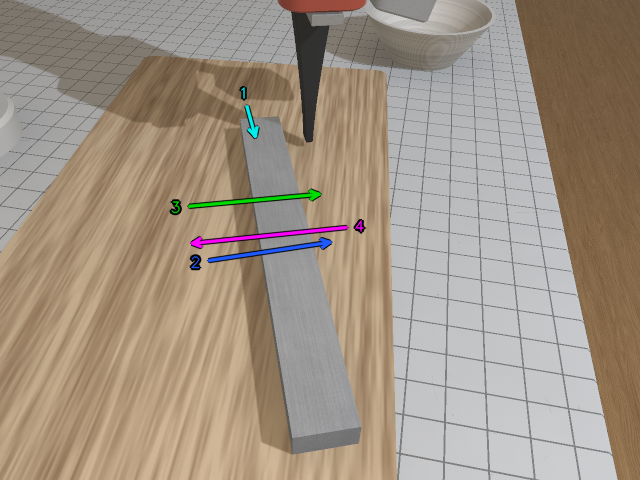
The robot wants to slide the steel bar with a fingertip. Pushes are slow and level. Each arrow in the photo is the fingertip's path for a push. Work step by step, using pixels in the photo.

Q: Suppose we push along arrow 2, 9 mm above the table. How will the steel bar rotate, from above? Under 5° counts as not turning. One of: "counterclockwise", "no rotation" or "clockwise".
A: Center of mass: (283, 238)
Path: (209, 260) to (329, 242)
Looking along the push, its line passes 11 mm right of the center of mass.
Pushing on the right turns it counterclockwise.
Answer: counterclockwise
